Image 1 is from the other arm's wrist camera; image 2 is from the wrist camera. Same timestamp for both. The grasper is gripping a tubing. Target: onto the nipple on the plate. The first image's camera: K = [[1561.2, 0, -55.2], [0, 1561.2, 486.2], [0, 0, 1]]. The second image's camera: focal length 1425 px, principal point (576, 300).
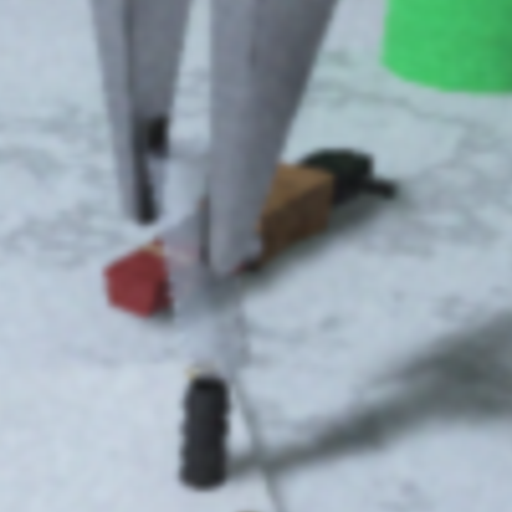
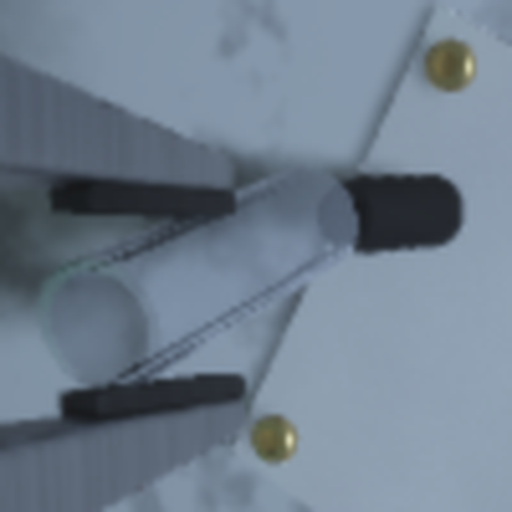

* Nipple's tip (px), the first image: (208, 383)
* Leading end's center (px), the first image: (219, 363)
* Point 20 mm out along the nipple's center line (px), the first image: (215, 280)
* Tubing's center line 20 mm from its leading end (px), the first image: (200, 258)
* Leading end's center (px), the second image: (309, 219)
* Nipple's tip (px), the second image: (344, 216)
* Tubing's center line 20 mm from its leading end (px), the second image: (216, 266)
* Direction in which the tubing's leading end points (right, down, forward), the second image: [0.27, -0.28, 0.92]
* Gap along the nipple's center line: 3 mm
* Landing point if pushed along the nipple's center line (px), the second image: (326, 217)
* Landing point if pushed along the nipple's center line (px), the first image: (218, 379)
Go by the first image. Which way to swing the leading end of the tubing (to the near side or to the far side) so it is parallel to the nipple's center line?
Far side
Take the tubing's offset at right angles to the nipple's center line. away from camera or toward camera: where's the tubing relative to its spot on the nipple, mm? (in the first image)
away from camera, 2 mm
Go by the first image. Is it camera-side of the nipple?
No.
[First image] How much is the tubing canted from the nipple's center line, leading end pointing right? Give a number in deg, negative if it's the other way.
+12
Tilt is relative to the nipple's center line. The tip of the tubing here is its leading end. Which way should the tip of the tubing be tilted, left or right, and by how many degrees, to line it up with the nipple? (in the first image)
Left, 12 degrees
